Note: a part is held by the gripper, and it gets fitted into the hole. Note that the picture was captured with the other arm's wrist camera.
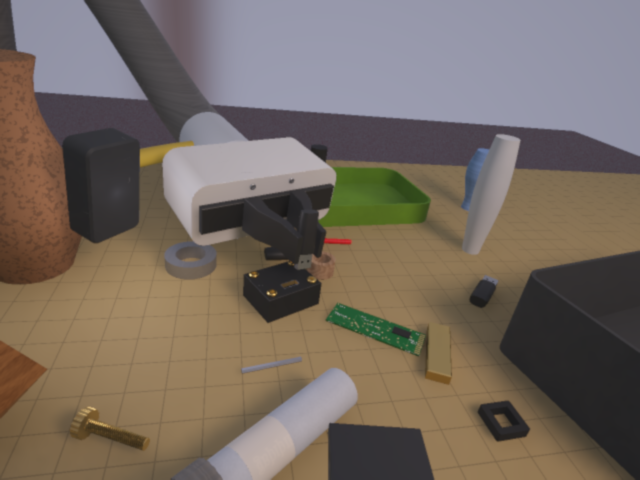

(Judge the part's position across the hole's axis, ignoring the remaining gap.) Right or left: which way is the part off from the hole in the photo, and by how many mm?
Right, 7.9 mm
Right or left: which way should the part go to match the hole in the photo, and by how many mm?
Left, 7.9 mm
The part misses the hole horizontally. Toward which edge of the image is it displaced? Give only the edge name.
right
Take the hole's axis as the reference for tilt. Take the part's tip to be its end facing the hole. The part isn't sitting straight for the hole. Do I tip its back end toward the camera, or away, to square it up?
Toward
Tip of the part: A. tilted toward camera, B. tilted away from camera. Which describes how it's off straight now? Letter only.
A
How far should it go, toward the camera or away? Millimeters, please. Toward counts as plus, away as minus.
+8.5 mm
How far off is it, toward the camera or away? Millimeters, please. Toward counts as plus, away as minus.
-8.5 mm
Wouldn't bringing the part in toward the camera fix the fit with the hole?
Yes
